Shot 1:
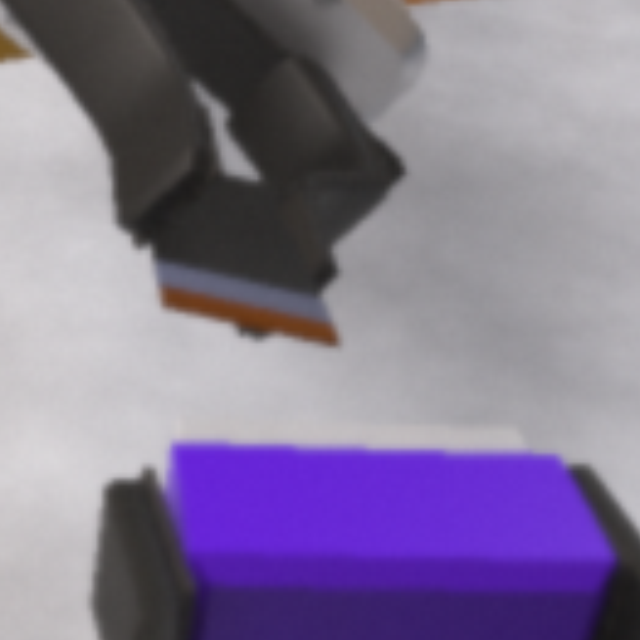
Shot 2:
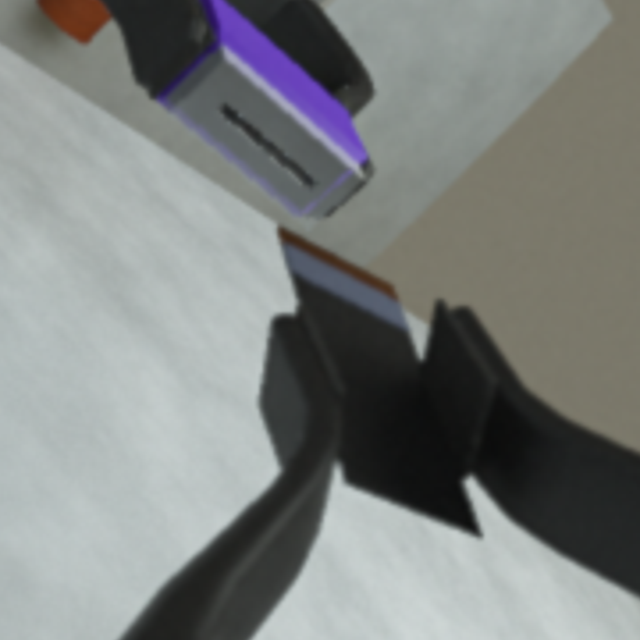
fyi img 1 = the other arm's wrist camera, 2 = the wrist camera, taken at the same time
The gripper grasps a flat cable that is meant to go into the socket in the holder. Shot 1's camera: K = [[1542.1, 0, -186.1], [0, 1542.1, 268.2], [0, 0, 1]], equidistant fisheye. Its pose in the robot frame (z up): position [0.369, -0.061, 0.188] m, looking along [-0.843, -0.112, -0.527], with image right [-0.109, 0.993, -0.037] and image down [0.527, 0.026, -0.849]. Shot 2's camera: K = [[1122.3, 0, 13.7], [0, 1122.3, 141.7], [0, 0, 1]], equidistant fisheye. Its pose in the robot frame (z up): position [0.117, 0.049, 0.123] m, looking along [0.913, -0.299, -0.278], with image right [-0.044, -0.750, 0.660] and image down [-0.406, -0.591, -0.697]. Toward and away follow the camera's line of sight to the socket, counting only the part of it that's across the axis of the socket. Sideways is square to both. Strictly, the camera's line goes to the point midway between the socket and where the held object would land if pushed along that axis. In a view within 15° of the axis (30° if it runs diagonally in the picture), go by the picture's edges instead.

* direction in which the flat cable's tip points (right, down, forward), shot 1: [-0.11, 0.42, -0.90]
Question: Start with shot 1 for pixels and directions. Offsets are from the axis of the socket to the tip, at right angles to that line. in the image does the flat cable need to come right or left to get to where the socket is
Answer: right
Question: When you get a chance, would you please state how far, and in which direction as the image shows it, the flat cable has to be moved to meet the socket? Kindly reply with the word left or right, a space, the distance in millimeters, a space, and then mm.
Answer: right 3 mm
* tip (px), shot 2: (336, 258)
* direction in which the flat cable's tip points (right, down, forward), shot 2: [0.04, -0.49, 0.87]
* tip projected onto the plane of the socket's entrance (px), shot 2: (301, 157)
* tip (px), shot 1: (252, 325)
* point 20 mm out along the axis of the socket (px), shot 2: (292, 223)
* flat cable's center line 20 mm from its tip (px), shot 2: (369, 357)
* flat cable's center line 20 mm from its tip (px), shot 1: (227, 246)
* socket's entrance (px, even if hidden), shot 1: (341, 482)
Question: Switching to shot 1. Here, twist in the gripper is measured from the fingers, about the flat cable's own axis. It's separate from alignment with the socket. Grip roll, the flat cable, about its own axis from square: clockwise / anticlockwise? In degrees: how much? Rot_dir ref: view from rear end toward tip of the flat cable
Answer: 28 degrees clockwise
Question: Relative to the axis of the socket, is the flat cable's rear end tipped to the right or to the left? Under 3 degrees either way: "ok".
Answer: ok
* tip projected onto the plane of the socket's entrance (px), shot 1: (293, 459)
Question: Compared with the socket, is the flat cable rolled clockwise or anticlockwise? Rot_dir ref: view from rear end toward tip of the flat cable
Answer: anticlockwise
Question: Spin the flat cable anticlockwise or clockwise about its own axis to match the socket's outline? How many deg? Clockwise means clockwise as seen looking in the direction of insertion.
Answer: 11 degrees clockwise
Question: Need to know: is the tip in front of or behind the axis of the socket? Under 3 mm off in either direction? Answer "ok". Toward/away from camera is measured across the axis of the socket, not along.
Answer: in front
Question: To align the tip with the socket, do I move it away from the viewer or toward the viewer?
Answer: away
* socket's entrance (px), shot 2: (269, 148)
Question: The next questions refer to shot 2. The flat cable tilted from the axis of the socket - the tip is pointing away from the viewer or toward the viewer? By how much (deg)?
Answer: 0 degrees
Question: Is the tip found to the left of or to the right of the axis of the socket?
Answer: right
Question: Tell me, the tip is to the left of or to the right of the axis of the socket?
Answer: right
